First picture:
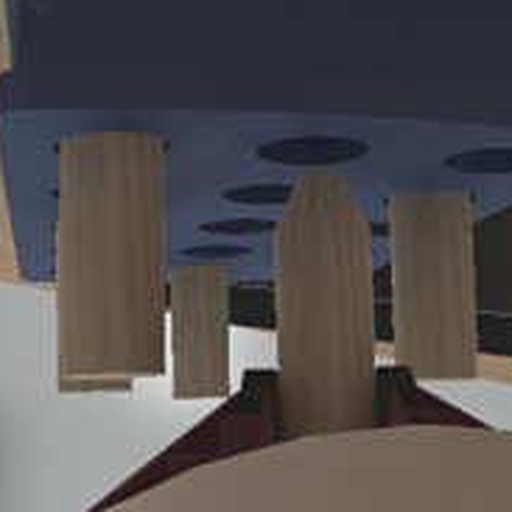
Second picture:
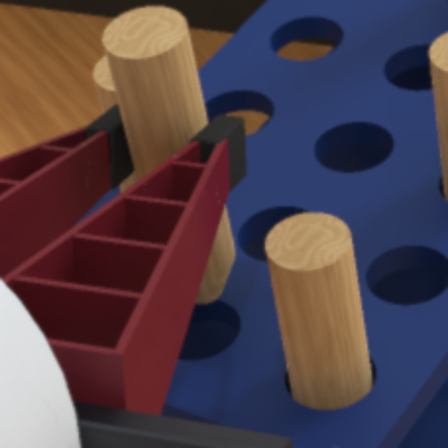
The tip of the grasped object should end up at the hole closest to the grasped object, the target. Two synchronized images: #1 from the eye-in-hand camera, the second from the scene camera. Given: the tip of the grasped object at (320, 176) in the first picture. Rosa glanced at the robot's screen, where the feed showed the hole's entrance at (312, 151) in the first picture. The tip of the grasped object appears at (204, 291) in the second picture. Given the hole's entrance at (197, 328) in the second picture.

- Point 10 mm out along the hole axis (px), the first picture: (314, 209)
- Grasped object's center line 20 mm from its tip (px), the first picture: (324, 288)
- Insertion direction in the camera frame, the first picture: [-0.02, -1.00, -0.01]
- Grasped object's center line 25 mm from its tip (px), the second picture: (185, 206)
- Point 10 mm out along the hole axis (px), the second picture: (189, 295)
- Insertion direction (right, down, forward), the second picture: [0.15, 0.78, 0.60]
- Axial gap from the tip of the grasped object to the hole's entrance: 2 mm
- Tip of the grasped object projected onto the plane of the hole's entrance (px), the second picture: (206, 298)
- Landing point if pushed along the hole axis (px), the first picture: (319, 164)
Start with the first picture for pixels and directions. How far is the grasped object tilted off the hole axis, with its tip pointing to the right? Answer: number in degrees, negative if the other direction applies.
0
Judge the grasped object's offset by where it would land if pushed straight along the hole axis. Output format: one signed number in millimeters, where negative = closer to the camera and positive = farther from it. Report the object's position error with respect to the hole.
9
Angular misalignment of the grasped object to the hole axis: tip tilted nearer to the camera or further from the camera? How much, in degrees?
1° further
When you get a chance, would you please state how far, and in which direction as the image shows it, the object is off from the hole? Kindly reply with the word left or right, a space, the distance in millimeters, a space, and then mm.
right 1 mm
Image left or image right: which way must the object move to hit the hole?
Image left
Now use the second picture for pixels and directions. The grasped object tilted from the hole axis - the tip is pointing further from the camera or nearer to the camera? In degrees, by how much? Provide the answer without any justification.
1° further
